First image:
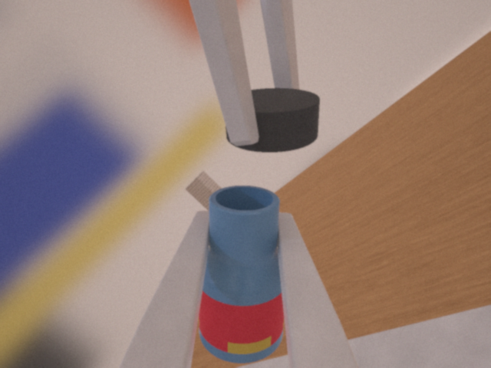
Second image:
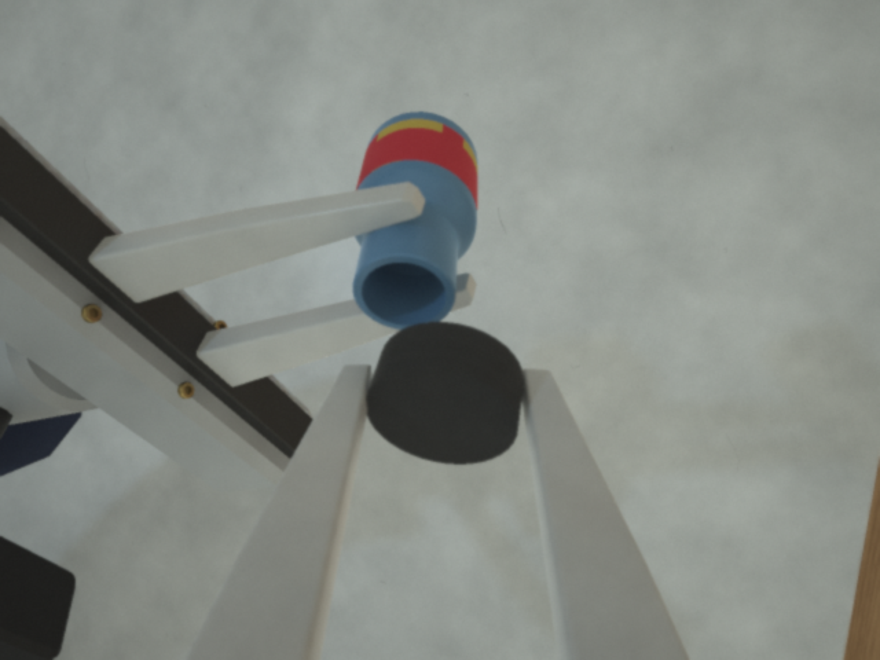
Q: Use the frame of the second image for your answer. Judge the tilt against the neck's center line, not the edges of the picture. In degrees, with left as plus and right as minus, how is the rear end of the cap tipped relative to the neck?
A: +8°
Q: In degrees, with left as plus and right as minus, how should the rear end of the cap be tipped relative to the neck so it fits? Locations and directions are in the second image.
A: -8°
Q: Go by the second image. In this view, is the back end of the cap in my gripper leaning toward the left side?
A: Yes
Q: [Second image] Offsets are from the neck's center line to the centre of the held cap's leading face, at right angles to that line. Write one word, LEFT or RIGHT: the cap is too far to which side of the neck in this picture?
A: RIGHT
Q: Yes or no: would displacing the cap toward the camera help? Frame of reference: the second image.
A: Yes
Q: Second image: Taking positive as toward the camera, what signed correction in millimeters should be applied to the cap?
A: +2.6 mm
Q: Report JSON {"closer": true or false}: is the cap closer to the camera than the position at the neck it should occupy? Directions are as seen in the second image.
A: {"closer": false}
